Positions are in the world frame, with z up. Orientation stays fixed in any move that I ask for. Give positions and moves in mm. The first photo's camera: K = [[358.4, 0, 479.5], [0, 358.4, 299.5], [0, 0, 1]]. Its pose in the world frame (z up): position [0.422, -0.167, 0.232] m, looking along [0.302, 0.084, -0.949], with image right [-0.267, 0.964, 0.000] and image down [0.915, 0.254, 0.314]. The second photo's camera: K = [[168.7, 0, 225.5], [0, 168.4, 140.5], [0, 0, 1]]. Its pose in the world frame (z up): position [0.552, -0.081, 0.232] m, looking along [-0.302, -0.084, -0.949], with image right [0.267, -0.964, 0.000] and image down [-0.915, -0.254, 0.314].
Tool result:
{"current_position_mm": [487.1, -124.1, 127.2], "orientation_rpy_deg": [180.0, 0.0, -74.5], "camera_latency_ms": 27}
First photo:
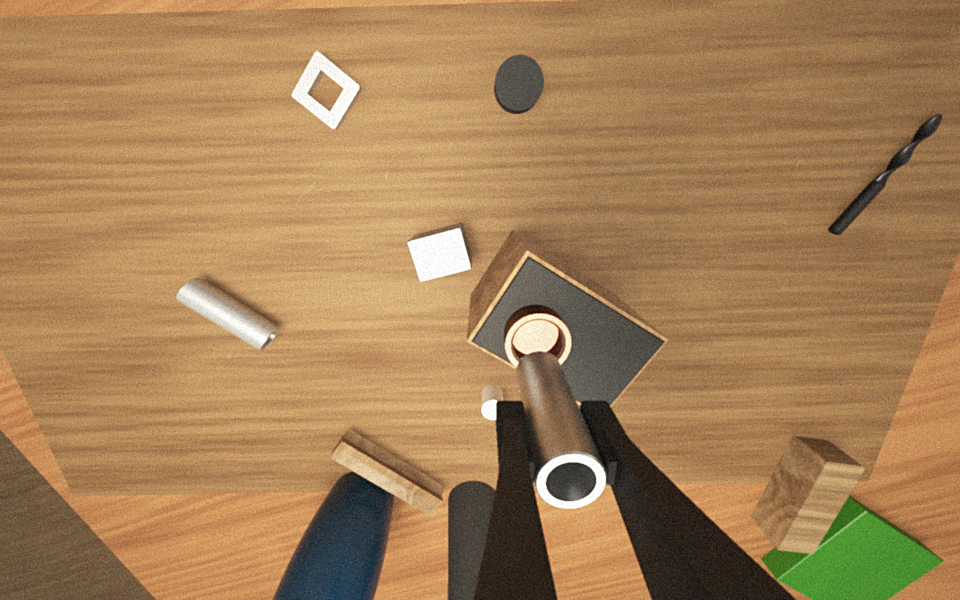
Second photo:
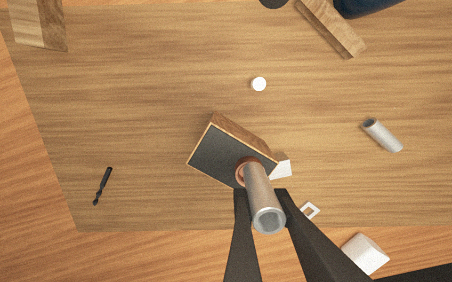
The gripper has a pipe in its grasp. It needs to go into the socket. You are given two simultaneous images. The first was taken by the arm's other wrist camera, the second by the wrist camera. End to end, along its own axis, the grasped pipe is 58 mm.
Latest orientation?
[180.0, 0.0, -74.5]

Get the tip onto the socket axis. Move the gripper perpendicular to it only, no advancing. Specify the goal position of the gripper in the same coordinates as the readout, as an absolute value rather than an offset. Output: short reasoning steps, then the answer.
Now at [487.1, -124.1, 127.2]
Move by [-8.1, -1.3, 0.0]
x: 487.1 - 8.1 = 479.0
y: -124.1 - 1.3 = -125.4
z: 127.2 + 0.0 = 127.2
Answer: [479.0, -125.4, 127.2]

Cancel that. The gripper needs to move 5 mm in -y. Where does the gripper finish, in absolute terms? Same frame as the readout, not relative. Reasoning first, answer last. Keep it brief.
Now at [487.1, -124.1, 127.2]
Move by [0.0, -5.0, 0.0]
x: 487.1 + 0.0 = 487.1
y: -124.1 - 5.0 = -129.1
z: 127.2 + 0.0 = 127.2
Answer: [487.1, -129.1, 127.2]
